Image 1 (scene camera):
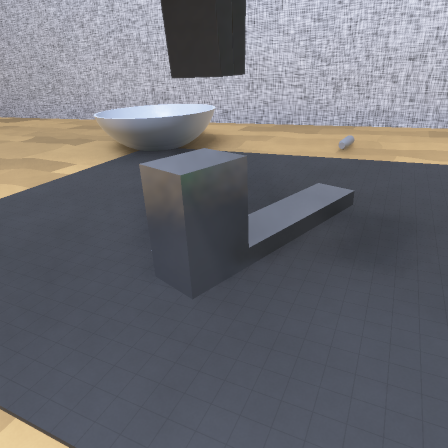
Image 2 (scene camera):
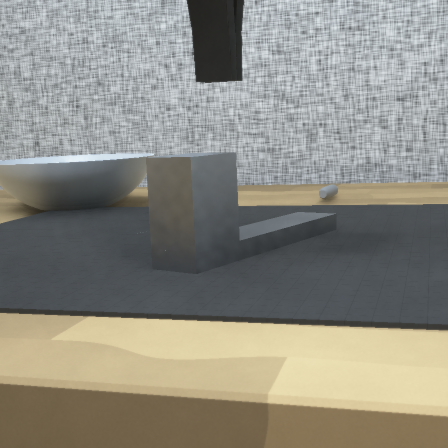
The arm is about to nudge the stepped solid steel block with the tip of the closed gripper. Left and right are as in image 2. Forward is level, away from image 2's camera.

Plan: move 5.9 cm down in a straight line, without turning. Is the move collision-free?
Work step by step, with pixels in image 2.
Path of the gripper's tip: (219, 81) to (224, 199)
Height above the table: 9.9 cm to 4.1 cm
Nothing is in the way.
Answer: Yes.
